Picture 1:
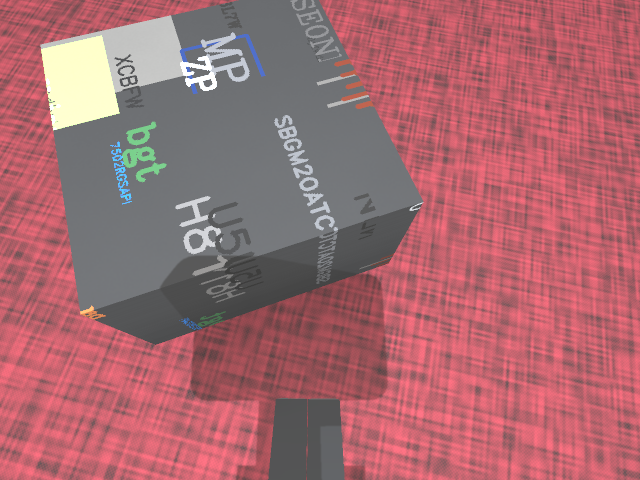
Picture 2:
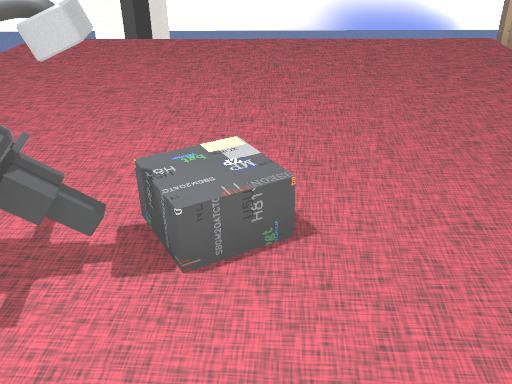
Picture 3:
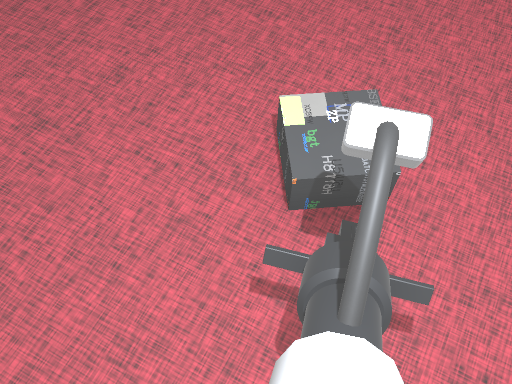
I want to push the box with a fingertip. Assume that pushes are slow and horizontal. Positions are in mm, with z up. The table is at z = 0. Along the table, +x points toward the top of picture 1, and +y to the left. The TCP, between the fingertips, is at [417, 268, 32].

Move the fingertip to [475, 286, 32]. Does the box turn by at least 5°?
No.

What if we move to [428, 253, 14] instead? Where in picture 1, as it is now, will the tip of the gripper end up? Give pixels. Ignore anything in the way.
[351, 380]
